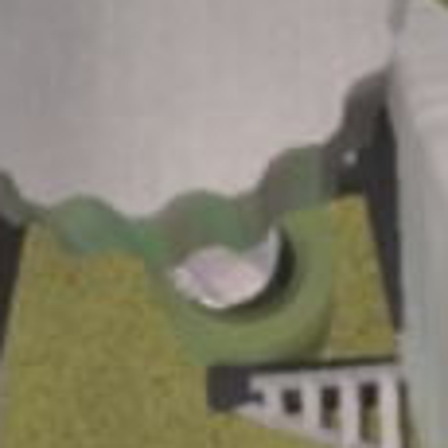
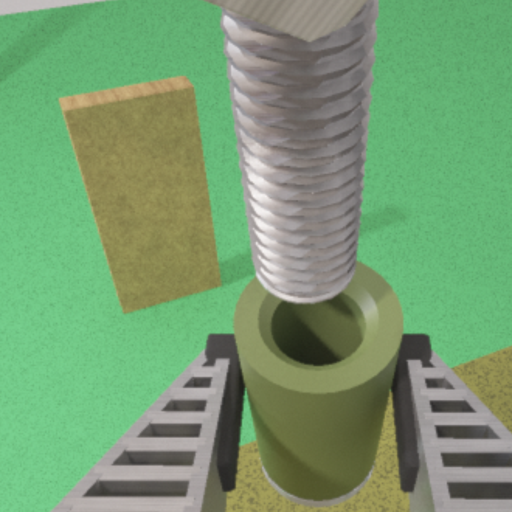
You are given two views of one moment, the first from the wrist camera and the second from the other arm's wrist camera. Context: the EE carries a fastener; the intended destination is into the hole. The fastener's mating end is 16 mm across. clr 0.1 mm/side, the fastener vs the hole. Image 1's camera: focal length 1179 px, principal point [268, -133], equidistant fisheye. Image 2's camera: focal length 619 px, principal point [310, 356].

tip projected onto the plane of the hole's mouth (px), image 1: [226, 270]
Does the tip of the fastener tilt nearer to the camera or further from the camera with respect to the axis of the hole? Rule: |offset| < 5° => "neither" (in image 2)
neither
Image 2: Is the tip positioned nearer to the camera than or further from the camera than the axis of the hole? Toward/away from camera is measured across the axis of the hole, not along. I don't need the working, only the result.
further
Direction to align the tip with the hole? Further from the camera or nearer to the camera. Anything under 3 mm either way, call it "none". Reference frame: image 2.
none
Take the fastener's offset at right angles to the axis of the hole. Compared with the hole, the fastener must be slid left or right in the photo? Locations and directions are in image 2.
Right
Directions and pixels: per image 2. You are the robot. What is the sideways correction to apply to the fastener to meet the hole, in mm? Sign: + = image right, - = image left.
+2 mm
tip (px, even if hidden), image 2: [305, 264]
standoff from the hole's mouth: 11 mm
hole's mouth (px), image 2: [318, 318]
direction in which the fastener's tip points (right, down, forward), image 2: [0.01, 0.52, 0.86]
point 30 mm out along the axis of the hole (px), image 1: [227, 200]
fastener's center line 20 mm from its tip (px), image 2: [302, 162]
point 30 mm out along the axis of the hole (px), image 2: [318, 181]
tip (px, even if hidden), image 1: [221, 252]
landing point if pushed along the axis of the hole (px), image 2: [306, 307]
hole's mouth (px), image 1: [240, 256]
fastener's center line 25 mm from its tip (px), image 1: [206, 203]
